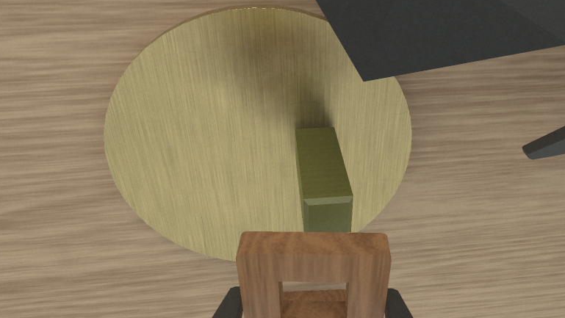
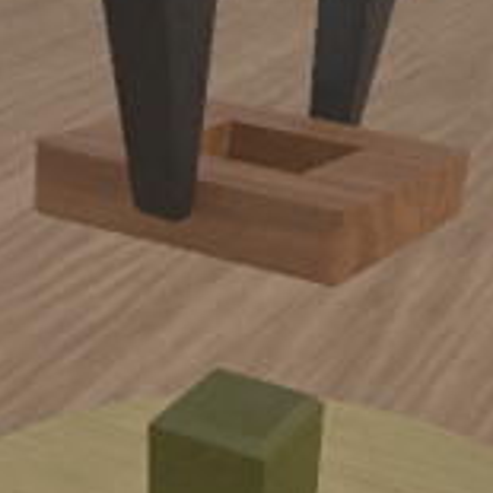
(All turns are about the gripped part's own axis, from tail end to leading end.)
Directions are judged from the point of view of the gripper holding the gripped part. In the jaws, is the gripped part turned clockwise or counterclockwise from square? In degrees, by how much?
0.0 degrees
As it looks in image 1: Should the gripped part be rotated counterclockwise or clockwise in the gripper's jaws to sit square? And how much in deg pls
0.0 degrees
